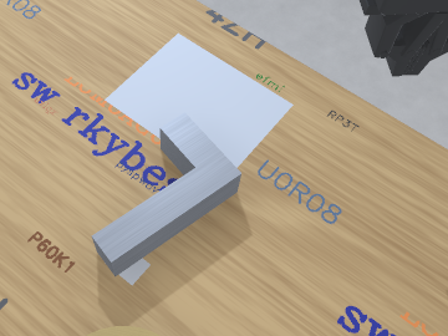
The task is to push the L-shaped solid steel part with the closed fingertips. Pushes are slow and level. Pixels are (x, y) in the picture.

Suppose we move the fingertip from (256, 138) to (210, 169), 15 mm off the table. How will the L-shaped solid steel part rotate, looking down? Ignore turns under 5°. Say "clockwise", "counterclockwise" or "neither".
neither

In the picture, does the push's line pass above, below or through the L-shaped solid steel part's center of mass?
Through it
